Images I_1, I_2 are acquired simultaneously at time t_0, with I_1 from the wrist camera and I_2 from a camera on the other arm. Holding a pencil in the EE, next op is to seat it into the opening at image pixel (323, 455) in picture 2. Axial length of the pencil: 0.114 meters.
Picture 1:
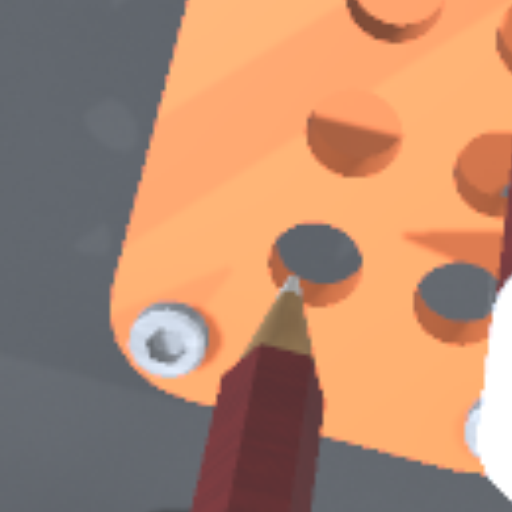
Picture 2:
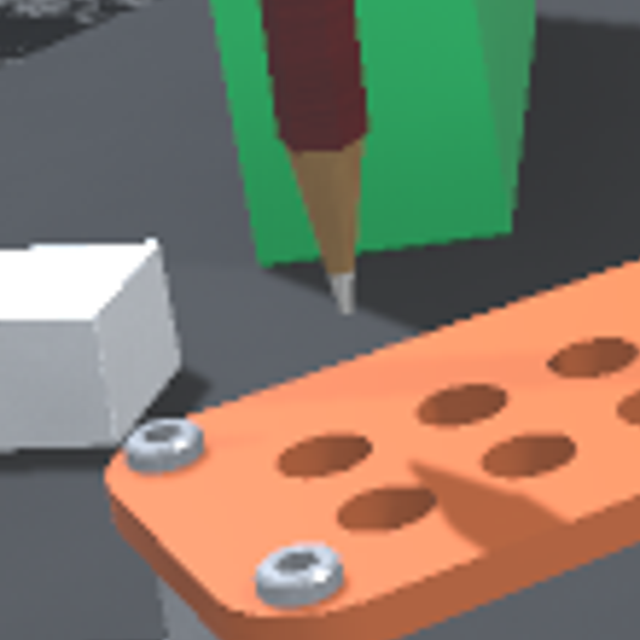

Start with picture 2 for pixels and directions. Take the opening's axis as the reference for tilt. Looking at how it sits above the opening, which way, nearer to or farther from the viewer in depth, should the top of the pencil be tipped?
Away from the viewer
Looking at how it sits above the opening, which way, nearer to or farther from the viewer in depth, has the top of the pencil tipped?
Toward the viewer
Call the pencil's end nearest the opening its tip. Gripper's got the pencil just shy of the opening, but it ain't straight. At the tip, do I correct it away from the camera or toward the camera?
Toward
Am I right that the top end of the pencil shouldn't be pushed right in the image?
Yes
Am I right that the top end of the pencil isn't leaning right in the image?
No
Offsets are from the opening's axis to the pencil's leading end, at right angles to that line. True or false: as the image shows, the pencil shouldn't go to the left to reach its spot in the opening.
False
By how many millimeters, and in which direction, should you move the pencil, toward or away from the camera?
2.6 mm toward the camera
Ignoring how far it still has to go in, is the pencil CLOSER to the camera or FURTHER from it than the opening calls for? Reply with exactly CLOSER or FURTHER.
FURTHER
